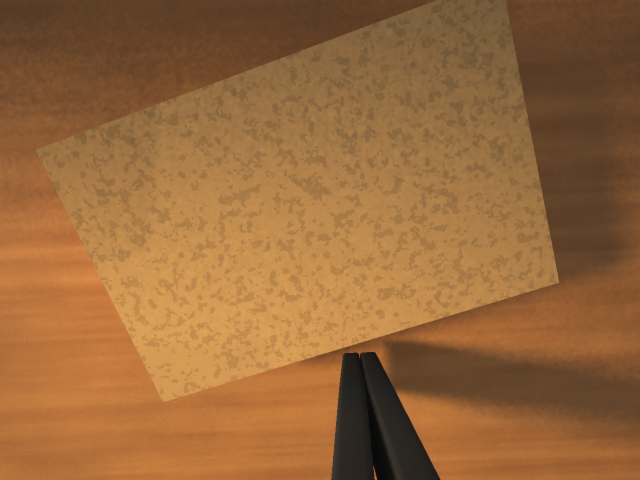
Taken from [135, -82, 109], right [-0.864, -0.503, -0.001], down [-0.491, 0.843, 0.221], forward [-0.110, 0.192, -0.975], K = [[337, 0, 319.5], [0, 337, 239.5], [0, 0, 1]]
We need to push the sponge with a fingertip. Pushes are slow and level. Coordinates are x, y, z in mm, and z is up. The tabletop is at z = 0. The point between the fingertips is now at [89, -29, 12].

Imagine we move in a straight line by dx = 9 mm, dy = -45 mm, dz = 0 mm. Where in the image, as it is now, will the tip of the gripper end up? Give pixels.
[414, 249]

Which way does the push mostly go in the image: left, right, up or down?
up

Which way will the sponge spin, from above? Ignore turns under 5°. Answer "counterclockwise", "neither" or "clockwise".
counterclockwise

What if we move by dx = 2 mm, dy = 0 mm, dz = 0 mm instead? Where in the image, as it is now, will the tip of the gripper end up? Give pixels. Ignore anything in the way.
[355, 377]
